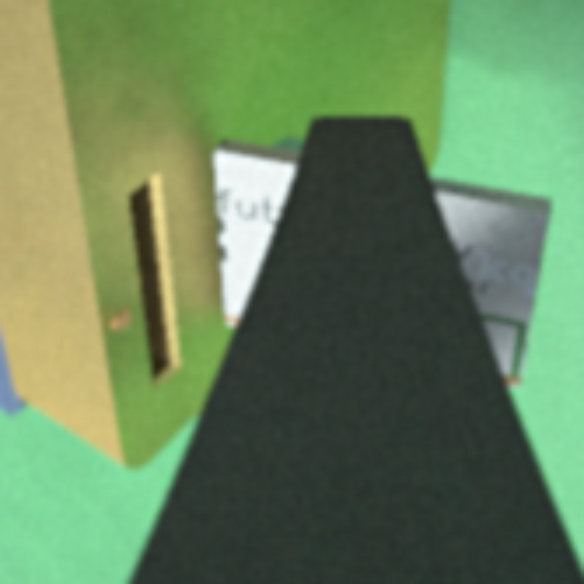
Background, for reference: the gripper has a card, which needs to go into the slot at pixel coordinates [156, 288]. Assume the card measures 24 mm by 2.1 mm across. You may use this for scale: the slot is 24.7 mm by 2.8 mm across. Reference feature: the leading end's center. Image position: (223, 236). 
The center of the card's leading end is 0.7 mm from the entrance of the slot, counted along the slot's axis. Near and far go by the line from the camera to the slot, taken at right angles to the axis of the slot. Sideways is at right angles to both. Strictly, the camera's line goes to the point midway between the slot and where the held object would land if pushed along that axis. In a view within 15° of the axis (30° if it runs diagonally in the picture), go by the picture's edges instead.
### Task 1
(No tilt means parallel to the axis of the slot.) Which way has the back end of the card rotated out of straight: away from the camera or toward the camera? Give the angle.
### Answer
Away from the camera, 12.9°

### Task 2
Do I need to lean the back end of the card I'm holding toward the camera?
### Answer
Yes.

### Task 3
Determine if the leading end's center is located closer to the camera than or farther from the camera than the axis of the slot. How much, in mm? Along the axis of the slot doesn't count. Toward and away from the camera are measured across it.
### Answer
5.5 mm farther

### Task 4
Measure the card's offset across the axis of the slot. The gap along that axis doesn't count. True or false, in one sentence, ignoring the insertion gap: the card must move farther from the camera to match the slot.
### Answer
False, it must not move farther from the camera.

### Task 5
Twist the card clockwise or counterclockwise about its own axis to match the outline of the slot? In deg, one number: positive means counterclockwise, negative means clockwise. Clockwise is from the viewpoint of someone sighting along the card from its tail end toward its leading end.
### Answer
-1.8

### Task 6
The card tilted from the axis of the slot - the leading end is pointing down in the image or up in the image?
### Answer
Down

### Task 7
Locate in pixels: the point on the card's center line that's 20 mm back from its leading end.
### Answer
(414, 274)

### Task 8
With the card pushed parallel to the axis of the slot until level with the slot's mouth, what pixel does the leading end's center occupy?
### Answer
(218, 233)
